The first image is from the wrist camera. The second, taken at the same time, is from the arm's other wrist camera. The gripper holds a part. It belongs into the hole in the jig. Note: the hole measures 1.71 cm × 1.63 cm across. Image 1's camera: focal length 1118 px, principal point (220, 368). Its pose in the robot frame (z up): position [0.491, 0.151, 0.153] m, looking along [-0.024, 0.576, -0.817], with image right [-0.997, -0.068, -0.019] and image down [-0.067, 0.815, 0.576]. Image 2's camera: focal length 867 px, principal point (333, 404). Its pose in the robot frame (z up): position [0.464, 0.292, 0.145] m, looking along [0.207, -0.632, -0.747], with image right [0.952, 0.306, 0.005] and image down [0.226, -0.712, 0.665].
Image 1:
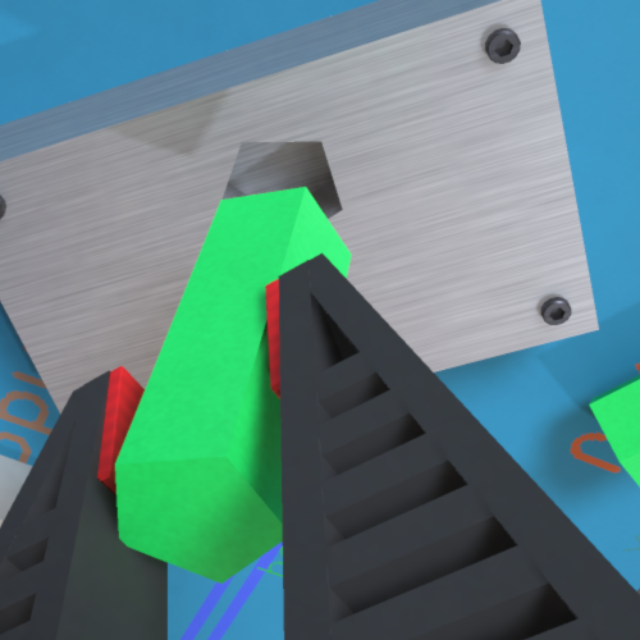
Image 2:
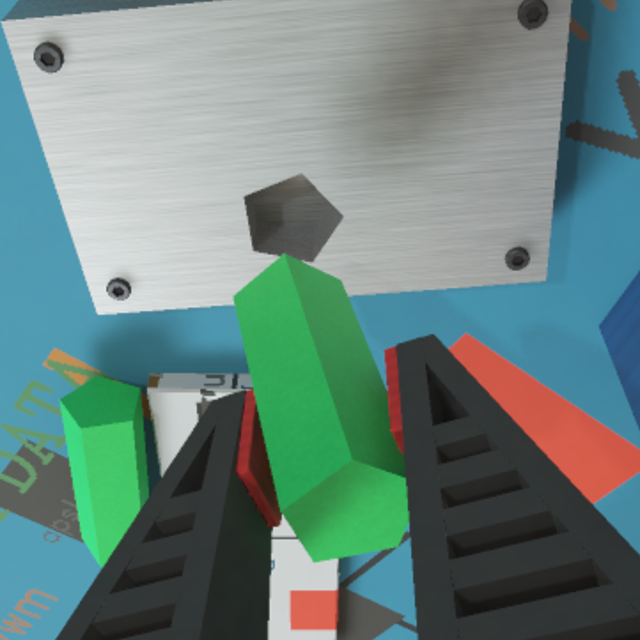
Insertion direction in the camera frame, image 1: [0.02, -0.58, 0.82]
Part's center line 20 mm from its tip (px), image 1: (247, 346)
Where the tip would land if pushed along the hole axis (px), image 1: (274, 172)
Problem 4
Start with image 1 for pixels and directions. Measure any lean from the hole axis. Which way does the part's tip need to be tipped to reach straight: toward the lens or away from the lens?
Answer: Away from the lens, by 3.7°.
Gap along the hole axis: 20 mm
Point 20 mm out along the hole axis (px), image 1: (284, 265)
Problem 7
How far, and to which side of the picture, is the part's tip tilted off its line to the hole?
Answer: 11.1° to the right
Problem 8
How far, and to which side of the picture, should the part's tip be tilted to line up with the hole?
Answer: 11.1° to the left
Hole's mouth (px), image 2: (291, 221)
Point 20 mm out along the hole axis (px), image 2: (286, 287)
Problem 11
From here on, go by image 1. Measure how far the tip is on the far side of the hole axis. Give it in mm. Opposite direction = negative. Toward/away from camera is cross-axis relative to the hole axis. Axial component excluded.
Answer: -3
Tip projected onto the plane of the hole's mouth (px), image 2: (292, 236)
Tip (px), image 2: (288, 303)
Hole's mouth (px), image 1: (280, 191)
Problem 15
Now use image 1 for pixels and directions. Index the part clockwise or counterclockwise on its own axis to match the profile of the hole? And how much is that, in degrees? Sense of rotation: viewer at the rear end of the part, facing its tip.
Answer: 15.3° clockwise
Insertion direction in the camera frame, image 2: [-0.01, -0.66, 0.75]
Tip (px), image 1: (278, 244)
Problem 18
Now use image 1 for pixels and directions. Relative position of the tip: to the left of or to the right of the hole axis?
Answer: Left
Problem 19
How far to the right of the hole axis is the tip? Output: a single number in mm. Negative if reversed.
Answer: -1
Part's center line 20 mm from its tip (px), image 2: (313, 381)
